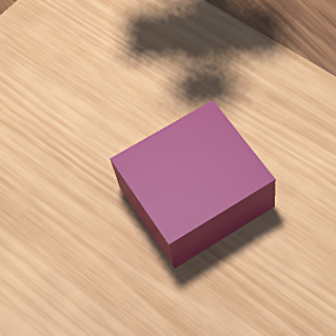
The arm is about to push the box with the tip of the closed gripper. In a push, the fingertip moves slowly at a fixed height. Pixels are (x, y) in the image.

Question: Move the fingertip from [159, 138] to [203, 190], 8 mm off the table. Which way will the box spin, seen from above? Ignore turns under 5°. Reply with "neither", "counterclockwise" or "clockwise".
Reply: clockwise
